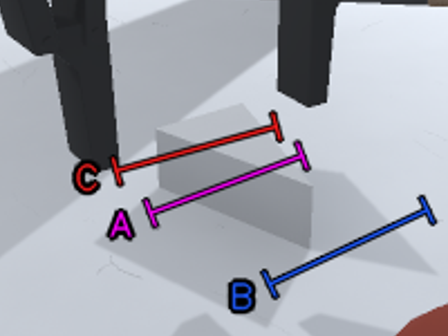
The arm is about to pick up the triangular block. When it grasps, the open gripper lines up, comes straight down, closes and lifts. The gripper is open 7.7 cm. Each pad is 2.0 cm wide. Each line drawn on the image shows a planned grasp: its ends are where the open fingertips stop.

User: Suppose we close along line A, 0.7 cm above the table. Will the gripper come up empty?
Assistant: No.
